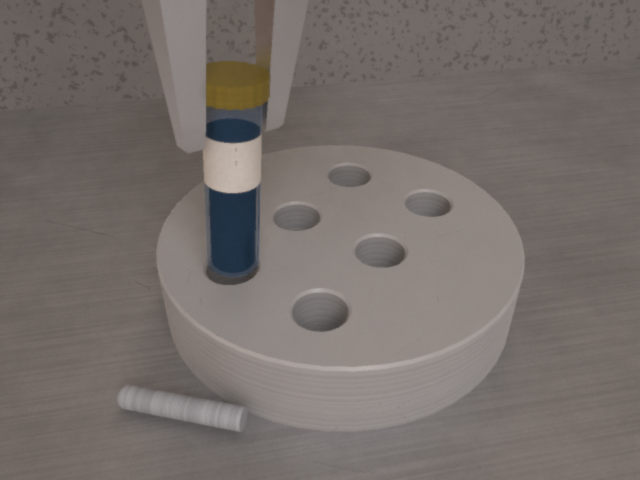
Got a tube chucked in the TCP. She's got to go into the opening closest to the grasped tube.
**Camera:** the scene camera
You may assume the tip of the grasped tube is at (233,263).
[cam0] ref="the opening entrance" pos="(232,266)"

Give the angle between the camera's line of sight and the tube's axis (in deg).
53°
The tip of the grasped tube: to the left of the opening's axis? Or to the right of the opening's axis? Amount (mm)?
right, 0.6 mm
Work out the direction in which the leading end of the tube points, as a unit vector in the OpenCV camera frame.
[-0.07, 0.82, 0.56]
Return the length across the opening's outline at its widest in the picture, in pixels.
53 px
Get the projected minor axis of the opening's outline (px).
33 px
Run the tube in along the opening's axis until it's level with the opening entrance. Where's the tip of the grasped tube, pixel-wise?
(235,283)
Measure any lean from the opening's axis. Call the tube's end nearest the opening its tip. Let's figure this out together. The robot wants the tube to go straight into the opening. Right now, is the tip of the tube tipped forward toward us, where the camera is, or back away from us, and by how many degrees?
Forward toward us, 2 degrees.
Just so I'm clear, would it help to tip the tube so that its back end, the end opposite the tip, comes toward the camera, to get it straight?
Yes
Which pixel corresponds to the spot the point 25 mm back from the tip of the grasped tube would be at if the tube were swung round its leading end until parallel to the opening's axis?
(226,203)
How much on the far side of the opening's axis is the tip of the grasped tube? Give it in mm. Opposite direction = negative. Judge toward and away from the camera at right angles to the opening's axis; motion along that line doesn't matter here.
-9.8
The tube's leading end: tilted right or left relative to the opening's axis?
left
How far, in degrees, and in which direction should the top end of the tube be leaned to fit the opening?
5° to the left
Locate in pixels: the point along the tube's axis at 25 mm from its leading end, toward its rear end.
(232,201)
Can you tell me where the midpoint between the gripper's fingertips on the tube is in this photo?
(232,138)
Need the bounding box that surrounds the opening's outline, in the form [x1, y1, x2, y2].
[205, 250, 258, 283]
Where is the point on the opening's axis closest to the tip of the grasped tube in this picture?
(229,246)
